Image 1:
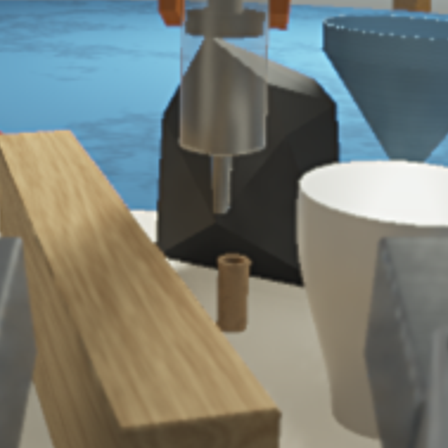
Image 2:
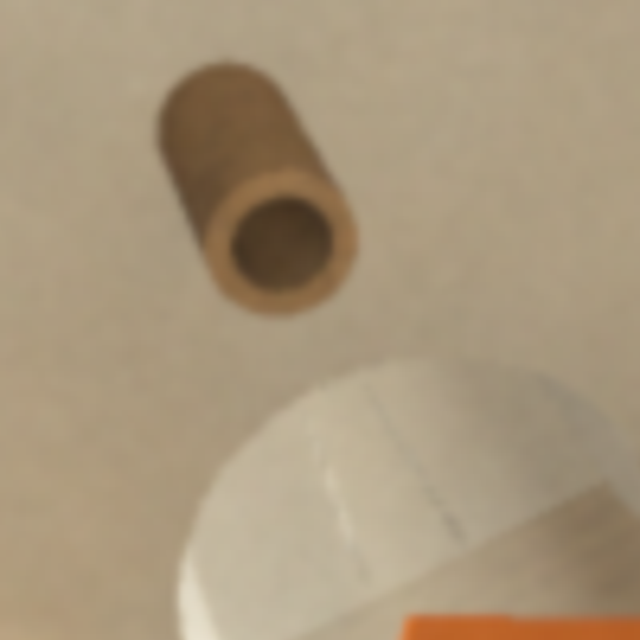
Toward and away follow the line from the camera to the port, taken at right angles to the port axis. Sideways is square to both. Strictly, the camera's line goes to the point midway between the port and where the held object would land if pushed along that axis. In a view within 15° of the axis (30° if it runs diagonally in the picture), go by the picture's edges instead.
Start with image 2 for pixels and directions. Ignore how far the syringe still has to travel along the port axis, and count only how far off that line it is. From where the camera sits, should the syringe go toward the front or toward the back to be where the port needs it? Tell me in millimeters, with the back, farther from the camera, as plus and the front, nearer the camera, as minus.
-4 mm
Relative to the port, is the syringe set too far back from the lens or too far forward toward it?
Too far back from the lens, 4 mm.
